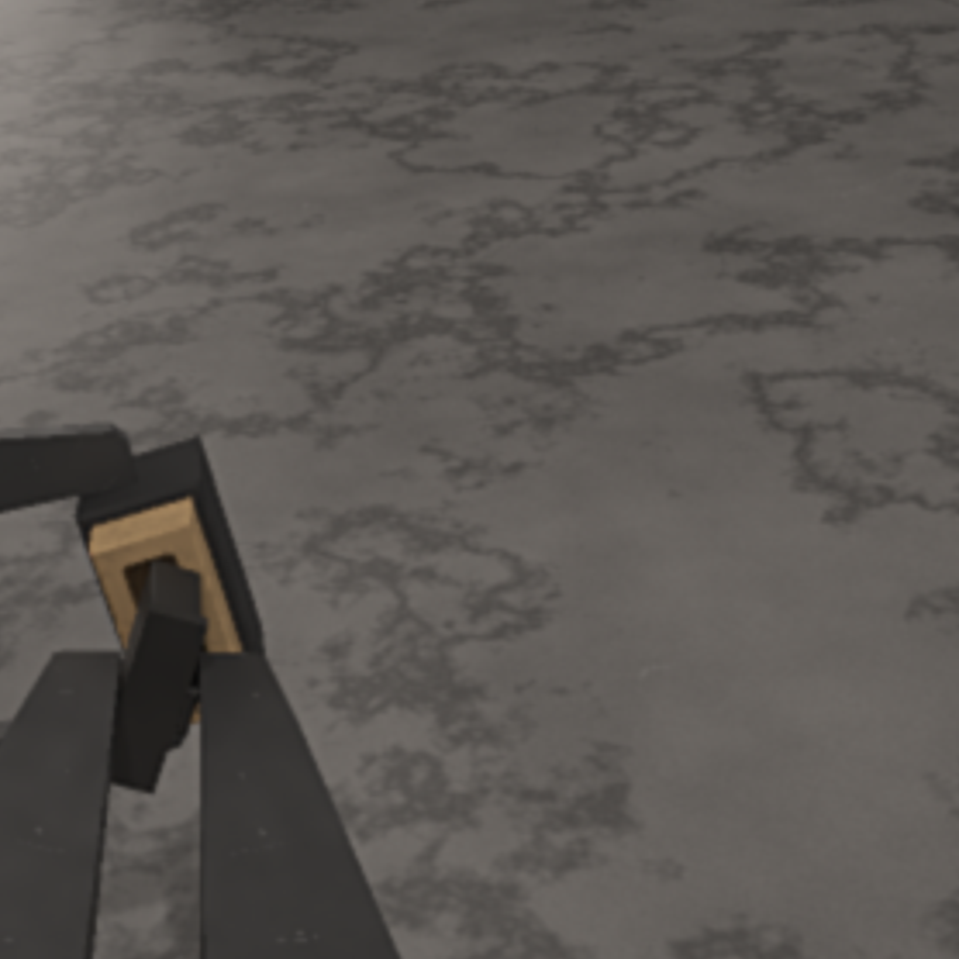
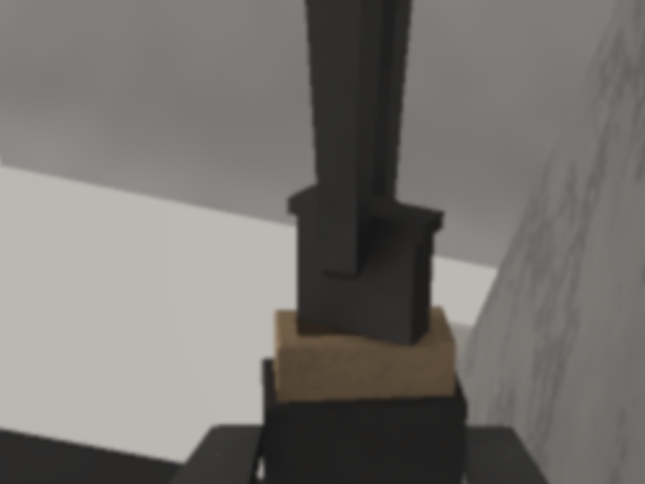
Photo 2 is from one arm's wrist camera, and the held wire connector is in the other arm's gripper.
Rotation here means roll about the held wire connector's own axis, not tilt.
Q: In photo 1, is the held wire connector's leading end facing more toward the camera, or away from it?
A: away

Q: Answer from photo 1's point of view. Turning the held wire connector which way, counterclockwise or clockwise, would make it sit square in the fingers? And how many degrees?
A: 15° counterclockwise

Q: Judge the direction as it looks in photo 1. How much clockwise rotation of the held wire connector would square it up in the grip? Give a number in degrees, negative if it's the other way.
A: -15
